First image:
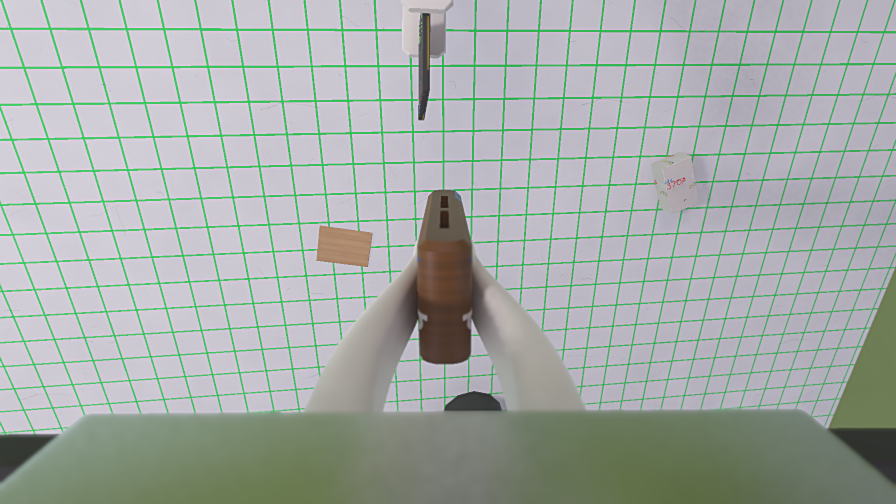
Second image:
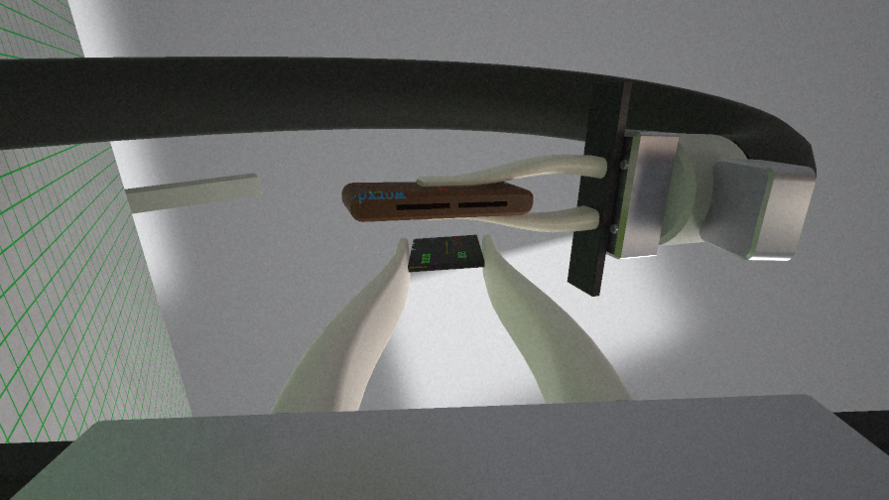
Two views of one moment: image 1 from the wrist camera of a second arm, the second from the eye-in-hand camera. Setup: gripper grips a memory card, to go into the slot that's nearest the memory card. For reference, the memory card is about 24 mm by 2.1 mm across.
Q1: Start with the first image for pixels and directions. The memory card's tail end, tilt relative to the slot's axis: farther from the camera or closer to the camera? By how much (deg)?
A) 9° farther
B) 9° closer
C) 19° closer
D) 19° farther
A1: D
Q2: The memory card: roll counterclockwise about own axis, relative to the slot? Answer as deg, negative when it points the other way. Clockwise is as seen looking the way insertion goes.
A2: +6
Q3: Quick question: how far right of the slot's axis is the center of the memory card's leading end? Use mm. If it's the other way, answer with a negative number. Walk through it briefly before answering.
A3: Leading end at [423, 107], slot at [444, 201]
Gap along the axis ≈ 29.4 mm
Pushed straight in, it lands at [424, 201]
Its miss has a component of 19.5 px left
Scale that way ≈ 3.07 px/mm
Offset = 19.5 / 3.07 = 6.4 mm
Final answer: -6.4
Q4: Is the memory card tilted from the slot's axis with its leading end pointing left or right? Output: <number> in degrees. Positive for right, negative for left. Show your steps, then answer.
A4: Leading end at [423, 107]
20 mm back along its center line: [423, 44]
If it were straight, that would be at [422, 36]
The difference has a component of 1.1 px right
At about 3.29 px/mm, that's 1.1 / 3.29 = 0.3 mm
Its tail end leans asin(0.3 / 20) = 1° that way, so its leading end points left
Final answer: -1
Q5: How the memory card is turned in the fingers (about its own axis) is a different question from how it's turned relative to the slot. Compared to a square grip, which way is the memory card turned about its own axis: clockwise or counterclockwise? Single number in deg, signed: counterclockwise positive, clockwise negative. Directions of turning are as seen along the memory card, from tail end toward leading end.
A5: +2
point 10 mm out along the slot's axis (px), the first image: [444, 170]
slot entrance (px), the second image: [423, 206]
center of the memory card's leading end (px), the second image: [445, 239]
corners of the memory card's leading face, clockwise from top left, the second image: [413, 238], [476, 234], [477, 239], [413, 244]
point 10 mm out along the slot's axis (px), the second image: [430, 211]
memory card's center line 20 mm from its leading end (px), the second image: [445, 255]
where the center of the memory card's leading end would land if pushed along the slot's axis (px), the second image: [422, 220]
